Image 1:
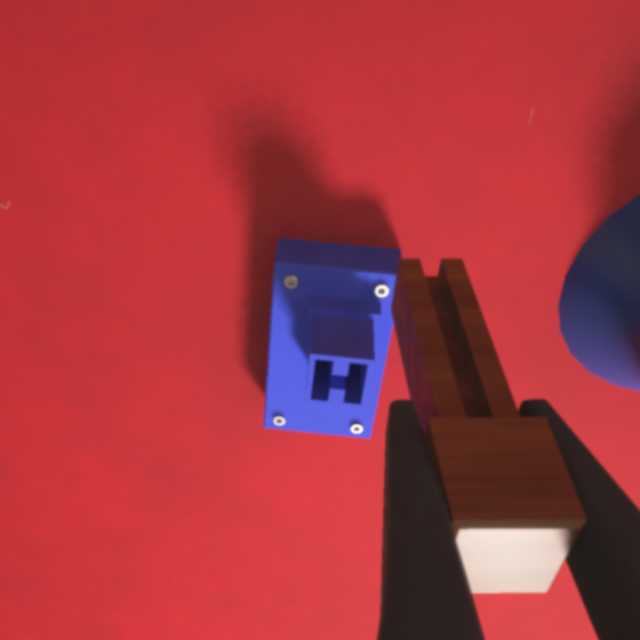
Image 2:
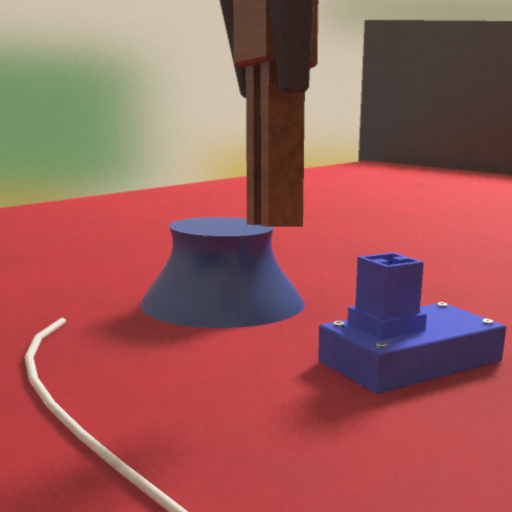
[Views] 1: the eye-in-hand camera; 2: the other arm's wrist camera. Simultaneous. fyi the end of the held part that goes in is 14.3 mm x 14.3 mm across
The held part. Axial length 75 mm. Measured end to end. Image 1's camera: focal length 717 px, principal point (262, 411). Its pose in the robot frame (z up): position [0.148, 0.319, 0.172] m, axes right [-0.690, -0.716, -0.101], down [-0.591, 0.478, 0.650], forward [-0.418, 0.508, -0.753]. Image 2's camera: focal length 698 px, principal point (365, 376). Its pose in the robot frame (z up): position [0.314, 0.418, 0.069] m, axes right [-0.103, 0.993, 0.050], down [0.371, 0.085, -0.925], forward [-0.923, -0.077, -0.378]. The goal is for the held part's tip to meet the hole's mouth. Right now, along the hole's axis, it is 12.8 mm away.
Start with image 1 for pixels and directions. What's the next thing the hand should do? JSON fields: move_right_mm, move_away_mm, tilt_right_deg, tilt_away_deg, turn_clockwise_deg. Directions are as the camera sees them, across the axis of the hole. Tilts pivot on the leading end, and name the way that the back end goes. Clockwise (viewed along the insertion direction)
{"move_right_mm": -22.7, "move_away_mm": 37.7, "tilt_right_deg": -6, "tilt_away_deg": -5, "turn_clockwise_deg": 2}
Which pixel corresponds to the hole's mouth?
(338, 382)
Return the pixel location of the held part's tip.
(425, 284)
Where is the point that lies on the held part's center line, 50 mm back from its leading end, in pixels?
(471, 444)
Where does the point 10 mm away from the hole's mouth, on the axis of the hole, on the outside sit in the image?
(337, 405)
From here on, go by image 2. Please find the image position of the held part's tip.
(274, 225)
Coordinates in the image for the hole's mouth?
(390, 259)
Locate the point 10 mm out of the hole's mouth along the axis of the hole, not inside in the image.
(392, 232)
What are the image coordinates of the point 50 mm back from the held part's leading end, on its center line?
(275, 73)
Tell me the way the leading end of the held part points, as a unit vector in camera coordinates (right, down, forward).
[-0.04, 0.97, 0.25]
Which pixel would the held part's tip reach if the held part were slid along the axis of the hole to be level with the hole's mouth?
(274, 261)
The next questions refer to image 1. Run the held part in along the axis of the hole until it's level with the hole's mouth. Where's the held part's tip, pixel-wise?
(421, 257)
